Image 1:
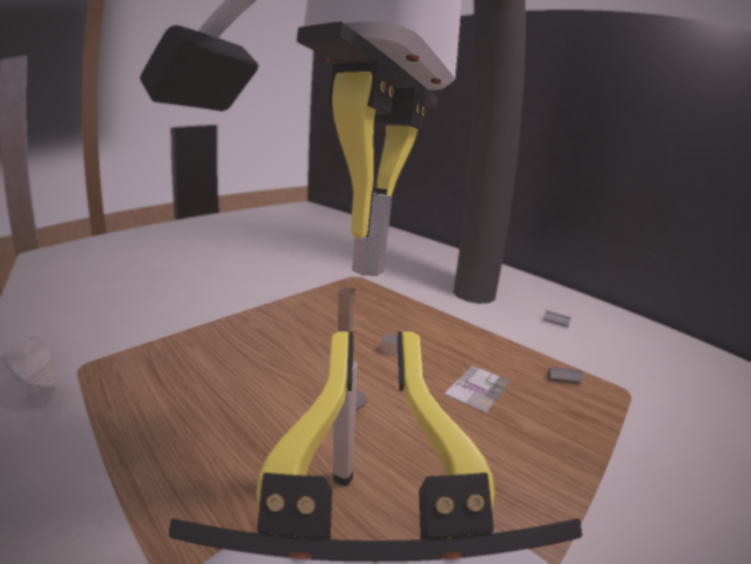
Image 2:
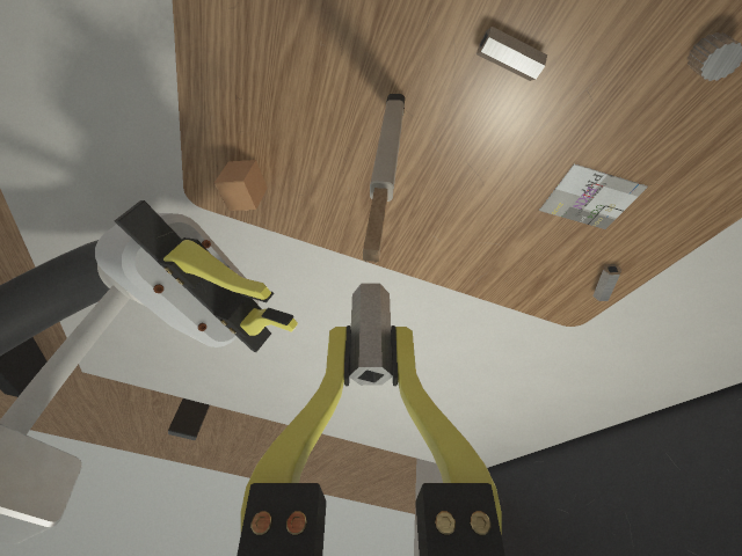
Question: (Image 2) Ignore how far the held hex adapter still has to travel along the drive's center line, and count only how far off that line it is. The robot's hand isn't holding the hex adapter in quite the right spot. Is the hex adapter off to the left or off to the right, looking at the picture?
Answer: It's off to the right.
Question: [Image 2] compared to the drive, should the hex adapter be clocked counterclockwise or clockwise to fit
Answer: counterclockwise
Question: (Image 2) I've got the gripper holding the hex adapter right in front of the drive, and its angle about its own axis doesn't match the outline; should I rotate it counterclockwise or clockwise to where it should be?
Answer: Rotate it 29° counterclockwise.
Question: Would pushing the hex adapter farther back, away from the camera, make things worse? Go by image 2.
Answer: Yes
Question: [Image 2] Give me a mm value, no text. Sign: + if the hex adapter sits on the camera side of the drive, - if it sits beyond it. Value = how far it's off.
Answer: -9.3
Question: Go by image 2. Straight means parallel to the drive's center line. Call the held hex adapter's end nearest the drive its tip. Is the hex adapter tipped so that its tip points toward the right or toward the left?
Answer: Its tip points toward the left.
